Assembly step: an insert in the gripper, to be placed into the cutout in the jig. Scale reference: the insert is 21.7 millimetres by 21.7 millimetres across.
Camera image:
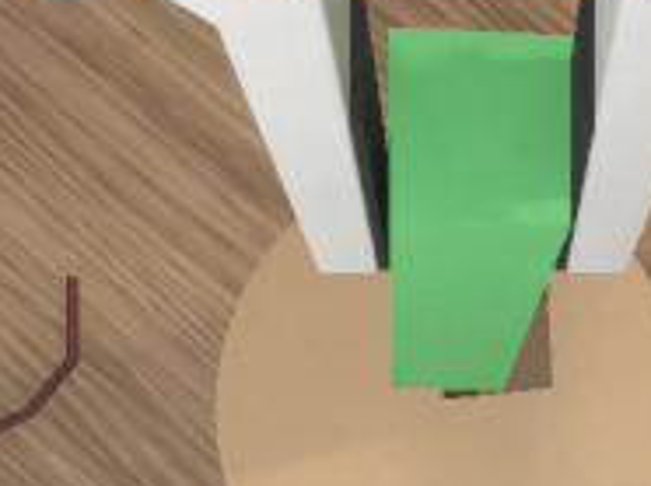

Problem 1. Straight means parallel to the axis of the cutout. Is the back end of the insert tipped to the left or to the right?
right

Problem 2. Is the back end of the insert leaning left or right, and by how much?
Right, 17°

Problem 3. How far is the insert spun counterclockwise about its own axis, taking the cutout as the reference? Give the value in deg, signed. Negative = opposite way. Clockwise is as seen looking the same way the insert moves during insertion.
-4

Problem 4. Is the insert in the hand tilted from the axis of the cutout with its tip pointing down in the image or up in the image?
down

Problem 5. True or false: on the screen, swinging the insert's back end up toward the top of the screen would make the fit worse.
True

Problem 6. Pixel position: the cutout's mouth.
(493, 335)

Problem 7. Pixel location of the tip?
(446, 331)

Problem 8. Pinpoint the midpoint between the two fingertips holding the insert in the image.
(472, 218)

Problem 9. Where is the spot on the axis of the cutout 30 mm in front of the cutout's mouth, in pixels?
(459, 310)

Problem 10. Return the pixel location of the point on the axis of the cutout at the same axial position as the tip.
(479, 324)

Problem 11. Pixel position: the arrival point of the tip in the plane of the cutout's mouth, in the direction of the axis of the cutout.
(462, 341)

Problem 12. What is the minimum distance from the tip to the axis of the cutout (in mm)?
6.6
